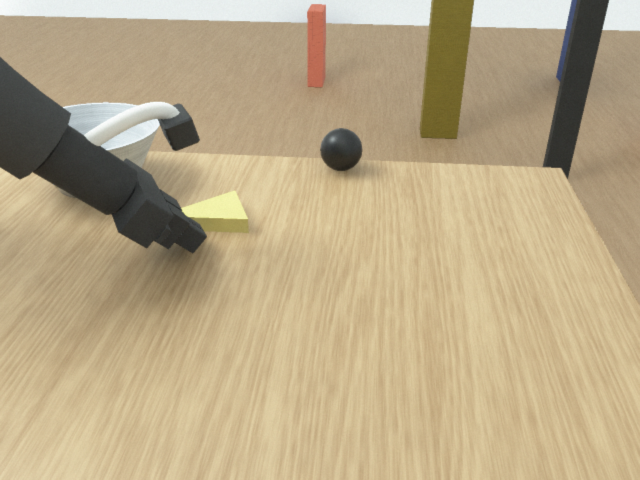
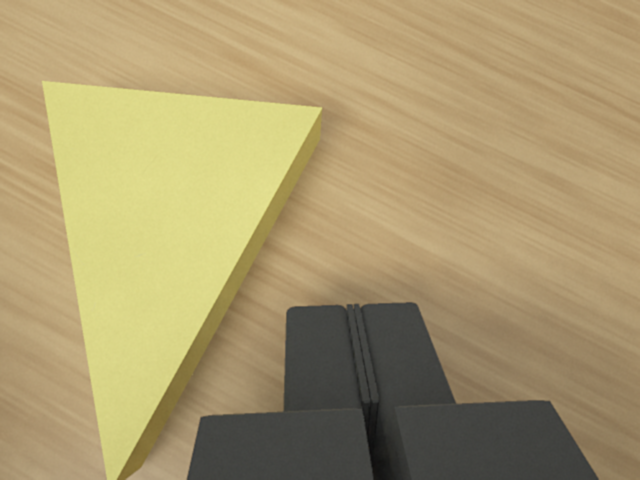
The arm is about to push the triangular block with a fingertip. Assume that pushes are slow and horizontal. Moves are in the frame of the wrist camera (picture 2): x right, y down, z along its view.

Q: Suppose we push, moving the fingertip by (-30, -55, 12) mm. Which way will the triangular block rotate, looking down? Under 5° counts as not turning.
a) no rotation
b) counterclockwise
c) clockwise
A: b

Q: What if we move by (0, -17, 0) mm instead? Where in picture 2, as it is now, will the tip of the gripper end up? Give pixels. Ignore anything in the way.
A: (351, 263)
